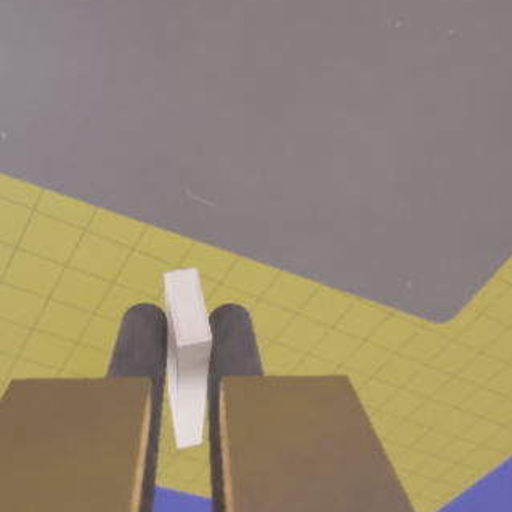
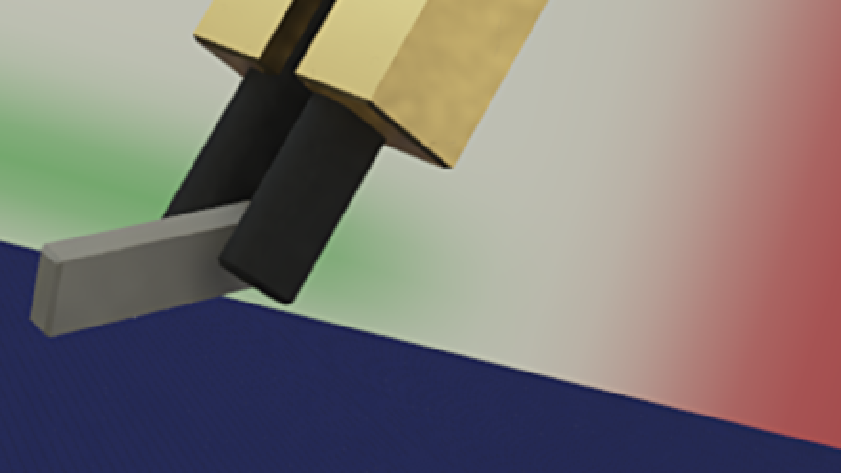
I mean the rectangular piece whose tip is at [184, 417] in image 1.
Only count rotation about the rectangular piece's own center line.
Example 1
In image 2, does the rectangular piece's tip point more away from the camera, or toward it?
Toward

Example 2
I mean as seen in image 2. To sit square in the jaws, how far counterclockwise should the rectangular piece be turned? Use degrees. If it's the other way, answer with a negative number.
11
